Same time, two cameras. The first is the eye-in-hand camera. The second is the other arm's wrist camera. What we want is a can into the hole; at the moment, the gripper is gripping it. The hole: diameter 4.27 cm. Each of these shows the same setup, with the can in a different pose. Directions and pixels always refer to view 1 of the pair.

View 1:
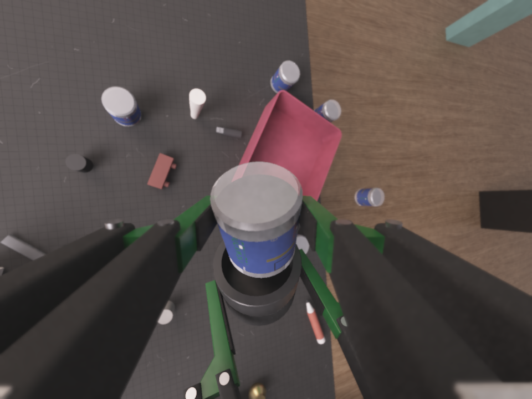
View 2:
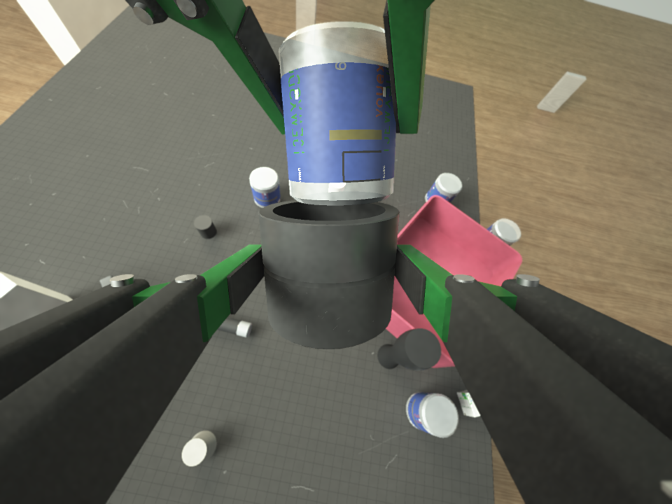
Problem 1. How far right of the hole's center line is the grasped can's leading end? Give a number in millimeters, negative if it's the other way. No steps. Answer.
+3.2

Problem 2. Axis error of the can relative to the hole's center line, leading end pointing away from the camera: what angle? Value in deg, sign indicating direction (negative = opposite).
+1

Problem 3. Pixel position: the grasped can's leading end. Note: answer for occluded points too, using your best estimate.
(261, 246)

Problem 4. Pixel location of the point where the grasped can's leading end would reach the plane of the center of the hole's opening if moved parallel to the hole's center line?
(261, 249)

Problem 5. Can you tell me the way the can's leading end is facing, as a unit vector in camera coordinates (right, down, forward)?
[0.03, 0.65, 0.76]

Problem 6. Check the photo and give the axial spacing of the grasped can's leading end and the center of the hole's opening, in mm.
3.5 mm

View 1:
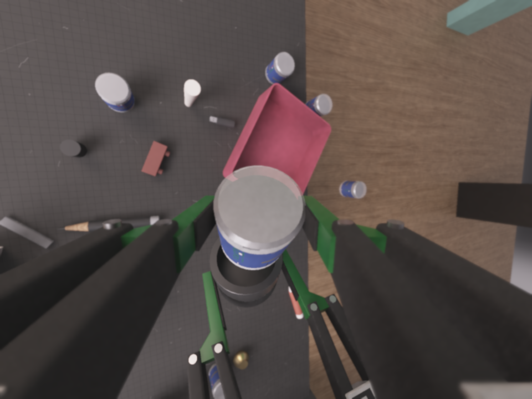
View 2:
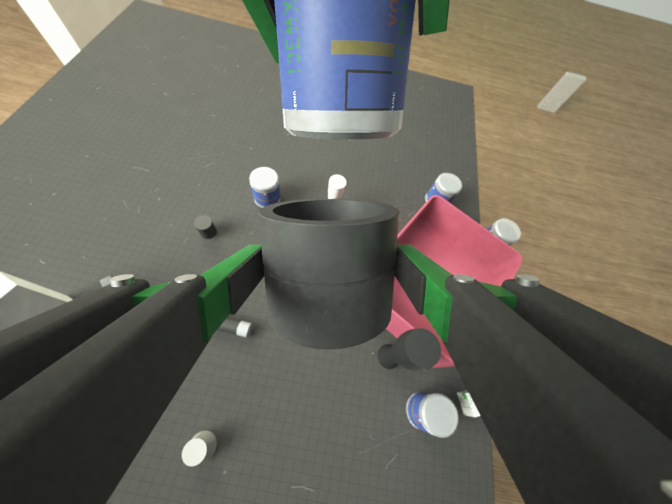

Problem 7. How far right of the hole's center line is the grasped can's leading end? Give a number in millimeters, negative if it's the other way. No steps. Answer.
+4.7

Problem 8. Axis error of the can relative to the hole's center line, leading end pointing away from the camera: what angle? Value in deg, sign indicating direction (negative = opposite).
+9

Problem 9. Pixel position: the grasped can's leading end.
(253, 237)

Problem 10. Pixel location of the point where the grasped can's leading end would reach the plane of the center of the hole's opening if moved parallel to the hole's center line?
(253, 253)

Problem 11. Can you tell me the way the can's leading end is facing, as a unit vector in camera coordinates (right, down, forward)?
[-0.12, 0.46, 0.88]

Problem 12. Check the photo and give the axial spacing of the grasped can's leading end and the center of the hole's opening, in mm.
26.6 mm

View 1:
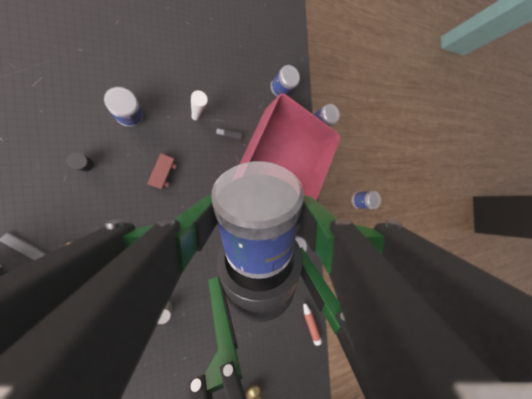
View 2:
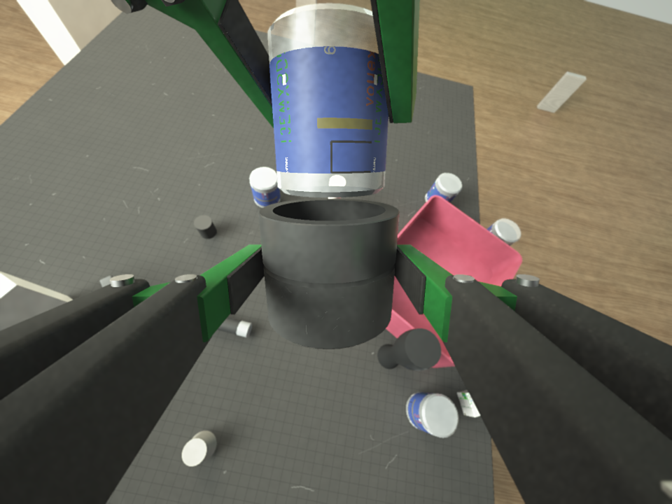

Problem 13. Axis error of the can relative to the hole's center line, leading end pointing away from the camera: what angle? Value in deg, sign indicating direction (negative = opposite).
0

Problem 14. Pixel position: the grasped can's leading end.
(259, 247)

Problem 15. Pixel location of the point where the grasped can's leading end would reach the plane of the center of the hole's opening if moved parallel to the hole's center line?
(259, 252)

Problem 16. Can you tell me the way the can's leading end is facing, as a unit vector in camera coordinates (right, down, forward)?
[-0.01, 0.67, 0.74]

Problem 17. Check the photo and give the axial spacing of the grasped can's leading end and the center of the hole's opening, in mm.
6.4 mm

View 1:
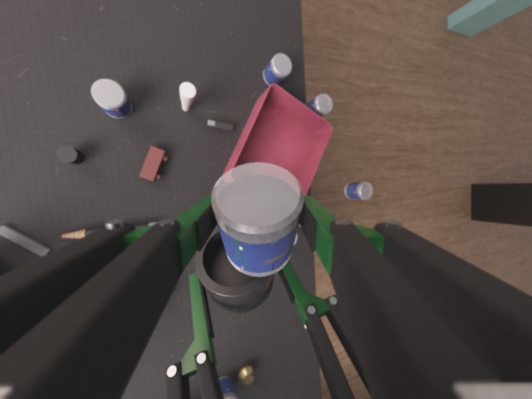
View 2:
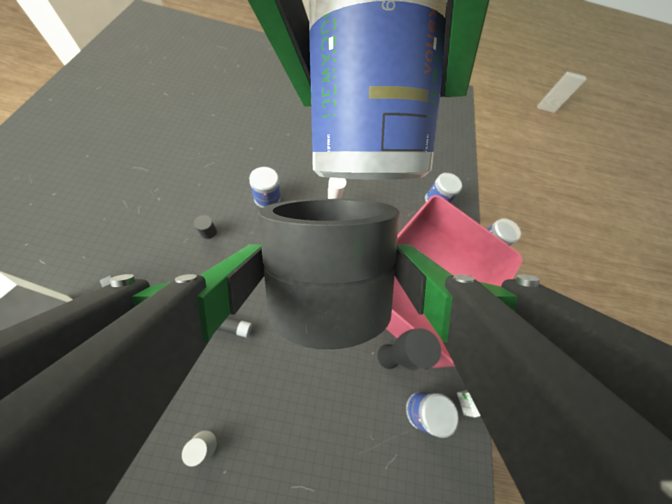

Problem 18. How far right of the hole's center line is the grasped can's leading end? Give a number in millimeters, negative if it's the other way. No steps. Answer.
+15.5

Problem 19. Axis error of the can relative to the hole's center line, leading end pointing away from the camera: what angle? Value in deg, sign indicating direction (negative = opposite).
0

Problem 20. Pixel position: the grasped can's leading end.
(259, 244)

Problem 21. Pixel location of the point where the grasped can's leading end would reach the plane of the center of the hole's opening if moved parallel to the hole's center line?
(259, 253)

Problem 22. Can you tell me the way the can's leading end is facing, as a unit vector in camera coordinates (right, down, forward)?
[-0.01, 0.63, 0.78]

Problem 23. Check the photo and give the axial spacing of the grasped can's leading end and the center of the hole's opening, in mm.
12.7 mm

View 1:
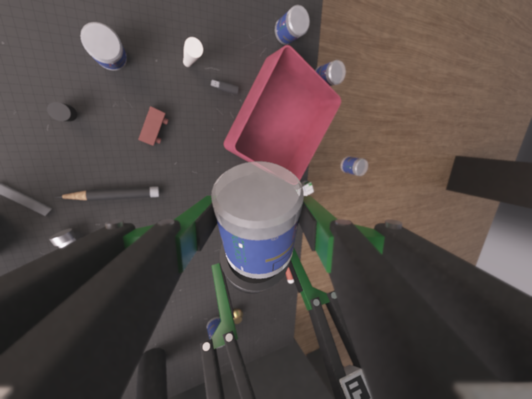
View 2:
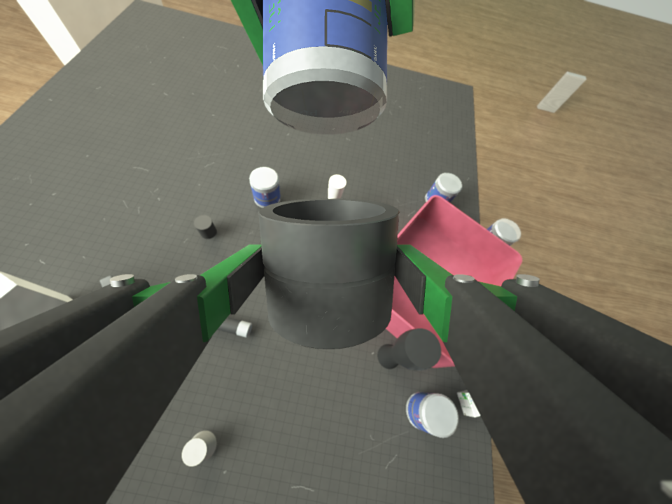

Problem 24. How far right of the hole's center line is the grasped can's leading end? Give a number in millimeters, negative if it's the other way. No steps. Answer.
+0.2

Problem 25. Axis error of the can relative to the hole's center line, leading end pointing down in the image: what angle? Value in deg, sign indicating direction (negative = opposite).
+17

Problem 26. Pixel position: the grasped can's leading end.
(259, 247)

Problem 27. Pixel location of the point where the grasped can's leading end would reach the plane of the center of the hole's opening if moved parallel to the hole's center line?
(255, 257)

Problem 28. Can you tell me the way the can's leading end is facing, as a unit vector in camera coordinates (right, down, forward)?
[-0.01, 0.67, 0.74]

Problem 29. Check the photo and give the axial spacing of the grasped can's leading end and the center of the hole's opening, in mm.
32.6 mm
